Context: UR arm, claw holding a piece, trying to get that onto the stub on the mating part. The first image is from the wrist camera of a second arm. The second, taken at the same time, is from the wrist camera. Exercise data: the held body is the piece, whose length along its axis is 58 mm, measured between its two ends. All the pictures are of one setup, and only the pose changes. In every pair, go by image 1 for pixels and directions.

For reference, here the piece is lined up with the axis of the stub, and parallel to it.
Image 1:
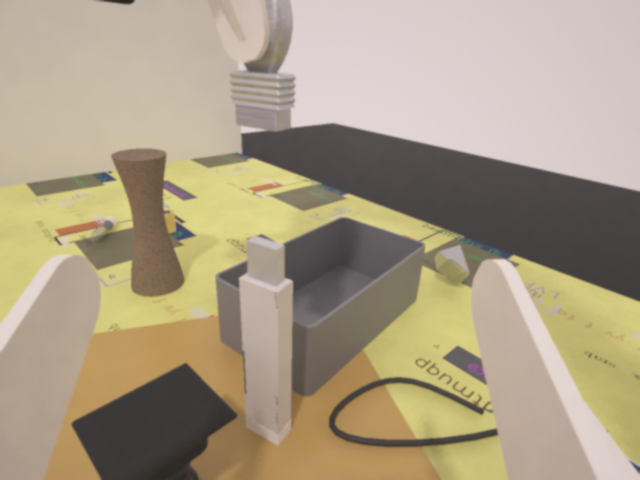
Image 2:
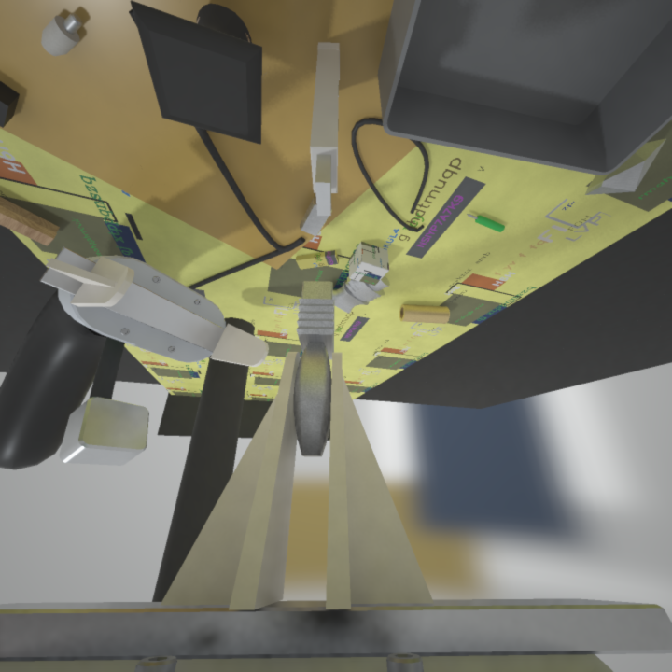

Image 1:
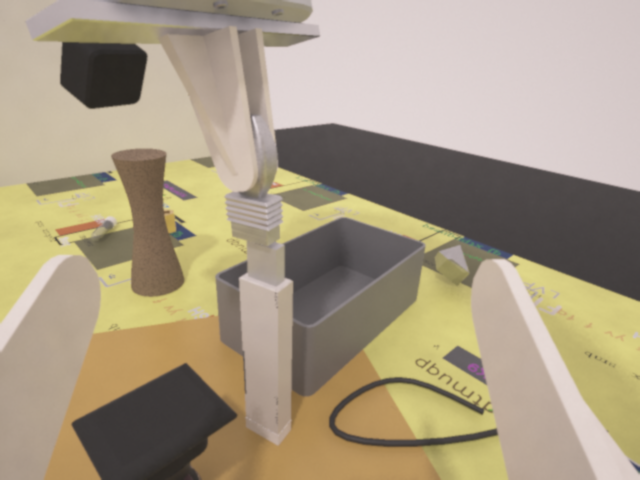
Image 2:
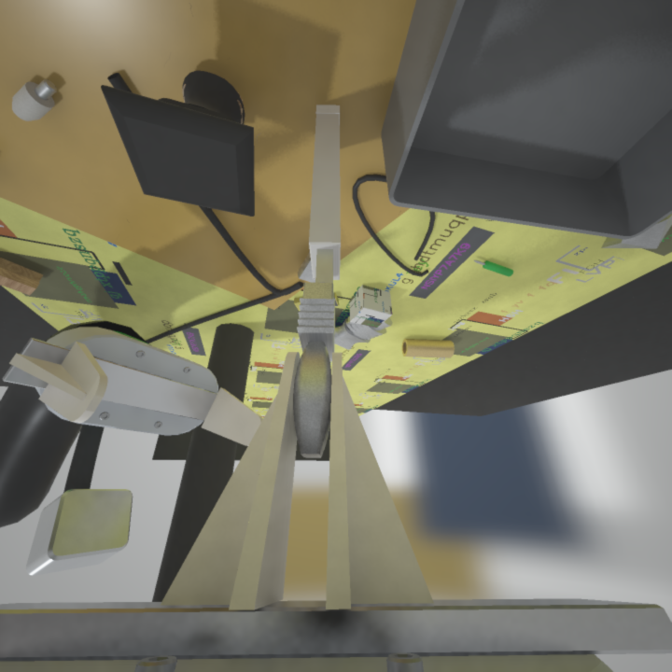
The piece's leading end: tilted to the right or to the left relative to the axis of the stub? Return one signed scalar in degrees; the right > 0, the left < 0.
+2

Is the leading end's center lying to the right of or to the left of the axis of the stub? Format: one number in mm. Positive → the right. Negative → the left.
-4.5

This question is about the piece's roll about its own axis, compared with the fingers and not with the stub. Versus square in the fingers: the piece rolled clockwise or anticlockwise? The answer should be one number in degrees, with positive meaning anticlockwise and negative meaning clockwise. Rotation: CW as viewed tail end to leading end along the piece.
0

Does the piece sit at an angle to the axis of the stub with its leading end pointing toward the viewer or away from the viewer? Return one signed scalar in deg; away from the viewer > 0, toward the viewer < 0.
-1

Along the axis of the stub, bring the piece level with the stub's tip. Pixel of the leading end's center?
(256, 241)

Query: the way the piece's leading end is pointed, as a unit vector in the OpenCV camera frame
[-0.01, 0.91, 0.42]

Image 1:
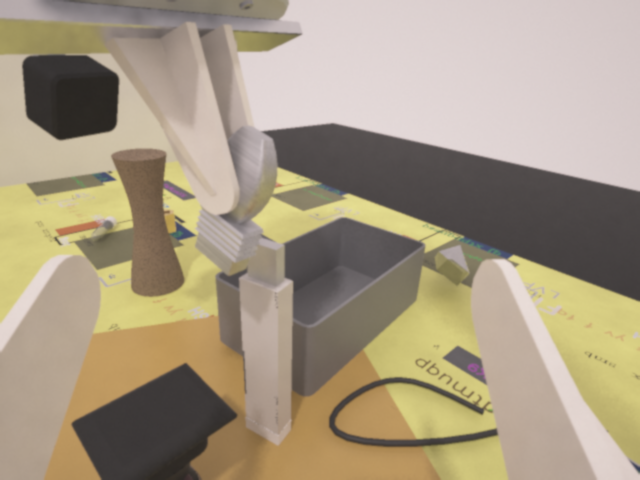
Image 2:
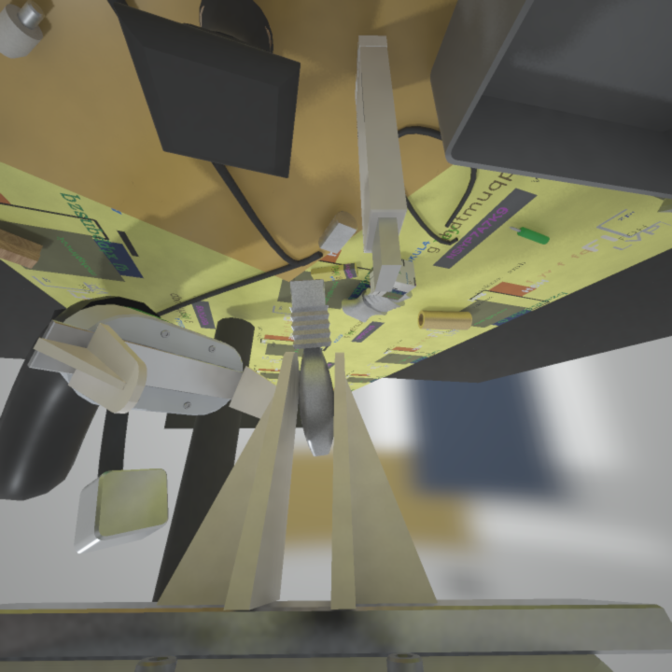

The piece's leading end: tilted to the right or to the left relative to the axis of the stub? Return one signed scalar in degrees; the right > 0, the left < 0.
-17

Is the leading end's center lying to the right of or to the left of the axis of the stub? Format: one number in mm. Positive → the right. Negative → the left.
-20.6

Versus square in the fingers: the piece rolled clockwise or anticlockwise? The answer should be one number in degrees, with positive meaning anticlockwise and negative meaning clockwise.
-6

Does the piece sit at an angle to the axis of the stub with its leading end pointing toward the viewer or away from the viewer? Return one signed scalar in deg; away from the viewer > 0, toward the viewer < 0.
+9

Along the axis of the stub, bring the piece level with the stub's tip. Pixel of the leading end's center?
(221, 265)

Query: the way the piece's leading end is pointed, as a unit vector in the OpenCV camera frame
[-0.36, 0.80, 0.48]

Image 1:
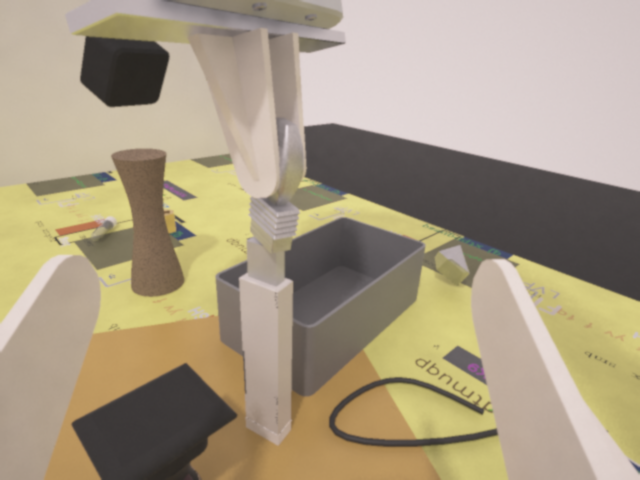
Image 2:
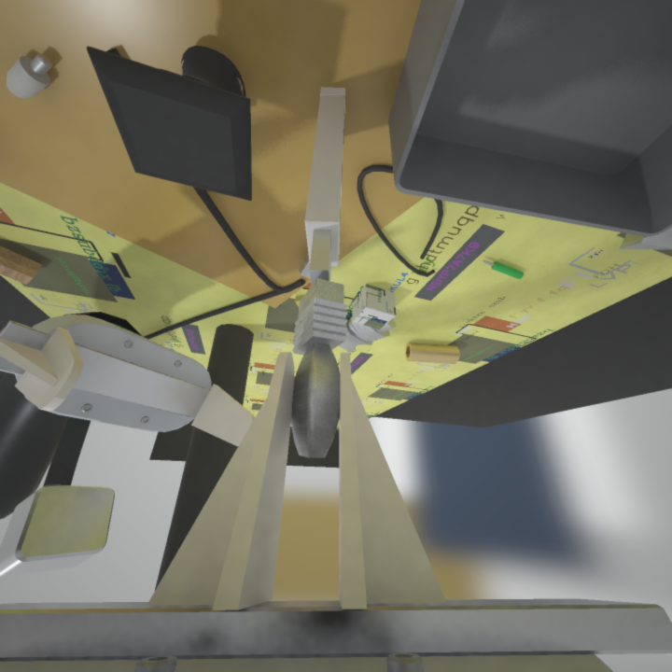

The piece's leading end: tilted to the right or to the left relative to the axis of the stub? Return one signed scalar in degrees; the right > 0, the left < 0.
-7

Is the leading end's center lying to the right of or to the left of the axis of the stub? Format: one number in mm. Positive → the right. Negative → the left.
+2.1

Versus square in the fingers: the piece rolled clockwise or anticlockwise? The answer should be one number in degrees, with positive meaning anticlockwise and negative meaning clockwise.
-23

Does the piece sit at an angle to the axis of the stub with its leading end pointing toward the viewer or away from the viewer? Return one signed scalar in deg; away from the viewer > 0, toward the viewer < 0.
+5

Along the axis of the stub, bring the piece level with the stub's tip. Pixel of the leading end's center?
(269, 244)

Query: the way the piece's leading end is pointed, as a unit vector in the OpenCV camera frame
[-0.17, 0.86, 0.48]

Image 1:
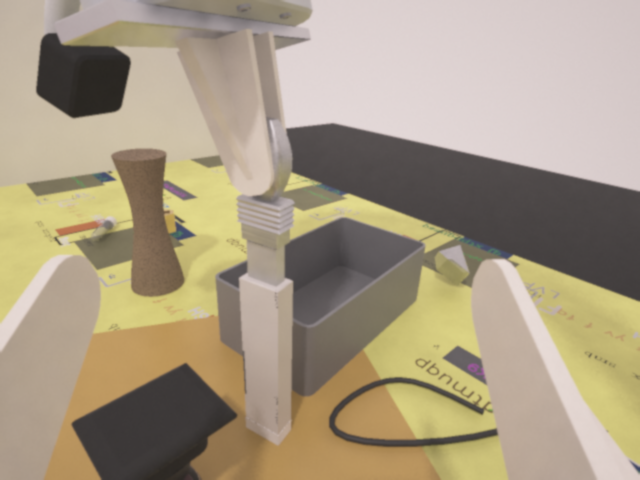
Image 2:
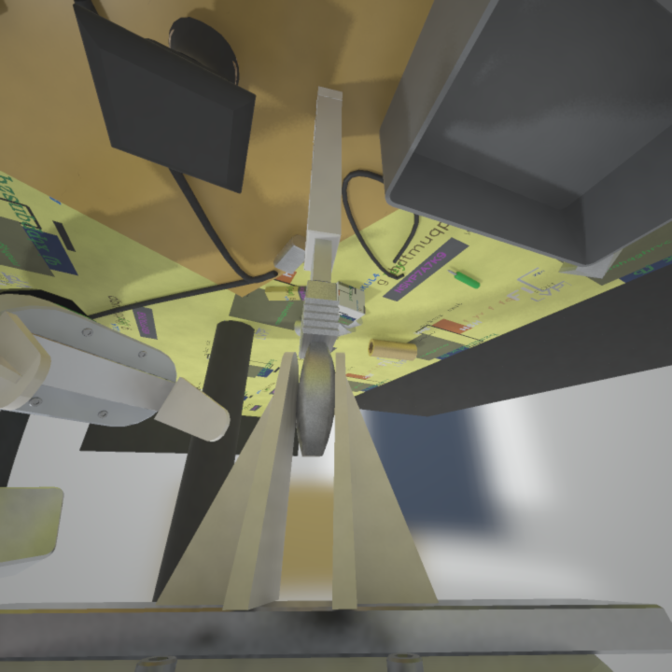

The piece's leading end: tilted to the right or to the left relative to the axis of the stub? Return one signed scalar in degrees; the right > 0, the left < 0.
0

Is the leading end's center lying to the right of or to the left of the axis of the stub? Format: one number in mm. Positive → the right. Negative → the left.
+0.2

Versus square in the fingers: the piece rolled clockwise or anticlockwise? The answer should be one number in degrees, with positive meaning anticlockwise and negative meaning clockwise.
-10

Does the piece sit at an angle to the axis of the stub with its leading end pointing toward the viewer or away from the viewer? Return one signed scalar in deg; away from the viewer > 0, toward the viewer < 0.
0

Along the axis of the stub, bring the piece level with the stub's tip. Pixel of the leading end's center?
(265, 242)

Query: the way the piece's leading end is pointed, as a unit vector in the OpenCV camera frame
[-0.05, 0.90, 0.43]

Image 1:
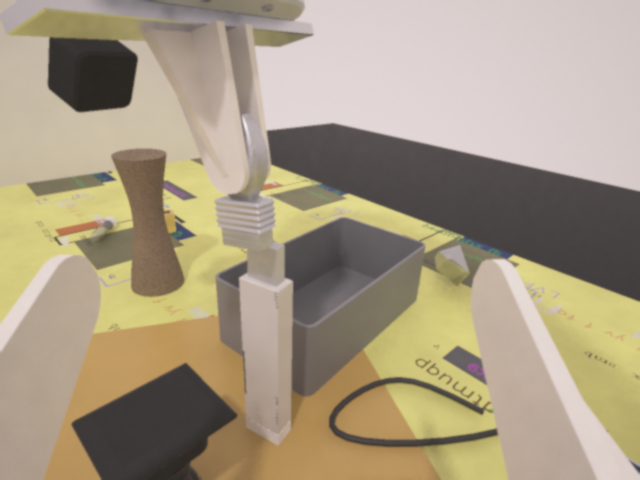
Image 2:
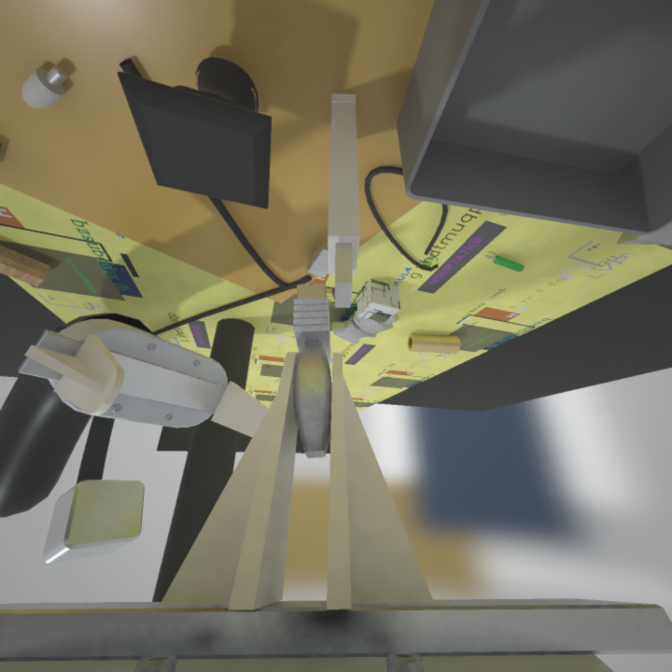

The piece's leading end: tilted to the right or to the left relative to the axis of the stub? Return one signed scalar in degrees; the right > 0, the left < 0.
+3

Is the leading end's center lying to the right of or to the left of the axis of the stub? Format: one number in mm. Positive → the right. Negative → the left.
-8.1

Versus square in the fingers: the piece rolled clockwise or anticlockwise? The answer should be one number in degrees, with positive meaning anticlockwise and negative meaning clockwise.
0

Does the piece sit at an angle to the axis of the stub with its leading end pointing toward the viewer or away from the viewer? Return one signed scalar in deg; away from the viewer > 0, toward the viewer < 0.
-7

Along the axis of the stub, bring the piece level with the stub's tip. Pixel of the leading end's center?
(248, 251)

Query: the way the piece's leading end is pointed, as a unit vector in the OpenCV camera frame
[0.03, 0.95, 0.31]
